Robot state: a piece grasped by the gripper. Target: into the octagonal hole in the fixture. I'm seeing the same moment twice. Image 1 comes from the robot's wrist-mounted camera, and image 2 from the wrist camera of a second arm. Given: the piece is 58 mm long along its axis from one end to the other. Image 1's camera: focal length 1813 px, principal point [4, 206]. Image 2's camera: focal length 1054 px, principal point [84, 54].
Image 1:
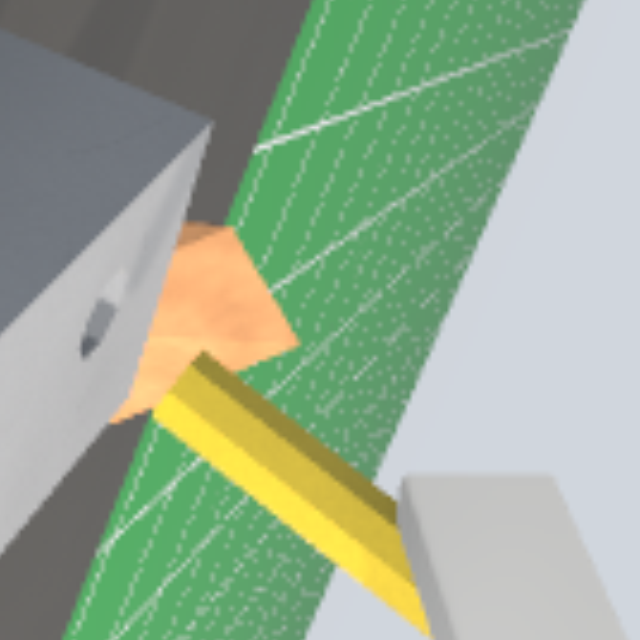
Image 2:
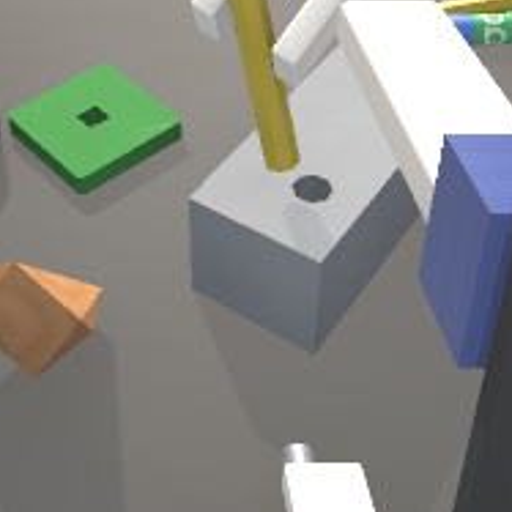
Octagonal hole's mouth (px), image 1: [103, 313]
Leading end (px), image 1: [176, 382]
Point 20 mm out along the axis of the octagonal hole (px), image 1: [307, 410]
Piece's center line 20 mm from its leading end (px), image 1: [352, 522]
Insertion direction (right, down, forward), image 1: [-0.87, -0.40, 0.30]
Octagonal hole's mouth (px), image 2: [312, 188]
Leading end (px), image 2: [282, 162]
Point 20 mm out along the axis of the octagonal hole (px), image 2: [316, 121]
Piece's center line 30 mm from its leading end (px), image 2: [257, 44]
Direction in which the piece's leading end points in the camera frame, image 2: [0.26, 0.87, 0.42]
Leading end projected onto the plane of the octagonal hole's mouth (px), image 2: [281, 186]
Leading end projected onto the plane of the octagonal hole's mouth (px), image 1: [104, 347]
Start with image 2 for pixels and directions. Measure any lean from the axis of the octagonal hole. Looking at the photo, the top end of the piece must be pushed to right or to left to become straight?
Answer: right
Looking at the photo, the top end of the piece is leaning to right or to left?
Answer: left
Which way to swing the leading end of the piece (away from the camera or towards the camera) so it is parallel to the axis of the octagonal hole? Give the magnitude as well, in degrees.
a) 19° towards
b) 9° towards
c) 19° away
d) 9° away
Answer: d
